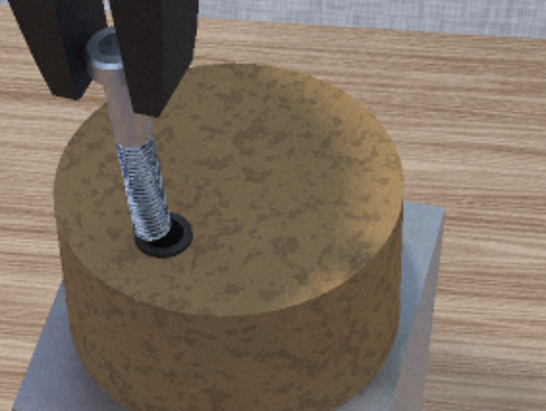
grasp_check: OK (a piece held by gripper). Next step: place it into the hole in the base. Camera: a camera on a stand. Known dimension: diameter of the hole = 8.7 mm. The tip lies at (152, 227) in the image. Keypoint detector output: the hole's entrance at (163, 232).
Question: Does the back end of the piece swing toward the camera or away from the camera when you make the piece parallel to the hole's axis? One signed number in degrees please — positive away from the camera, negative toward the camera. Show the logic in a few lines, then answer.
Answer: If it were straight, the piece would be seen about 42° from end-on
It's seen about 43° from end-on
Its back end leans 43 - 42 = 1° away from the camera, so its tip points toward the camera
=> -1
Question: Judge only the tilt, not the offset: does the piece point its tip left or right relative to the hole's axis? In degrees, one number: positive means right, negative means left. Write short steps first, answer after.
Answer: Tip at (152, 227)
50 mm back along its center line: (117, 57)
If it were straight, that would be at (138, 56)
The difference has a component of 21.0 px left
At about 5.16 px/mm, that's 21.0 / 5.16 = 4.1 mm
Its back end leans asin(4.1 / 50) = 5° that way, so its tip points right
=> +5
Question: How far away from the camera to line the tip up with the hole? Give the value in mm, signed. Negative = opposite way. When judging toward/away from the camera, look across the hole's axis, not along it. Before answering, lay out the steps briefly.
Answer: Tip at (152, 227), hole at (163, 232)
Gap along the axis ≈ 2.9 mm
Pushed straight in, it lands at (153, 236)
Its miss has a component of 3.2 px toward the camera
Scale that way ≈ 3.51 px/mm
Offset = 3.2 / 3.51 = 0.9 mm
=> +0.9
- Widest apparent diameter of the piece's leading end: 37 px
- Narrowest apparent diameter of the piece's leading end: 26 px
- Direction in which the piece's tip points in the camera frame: [0.24, 0.67, 0.71]
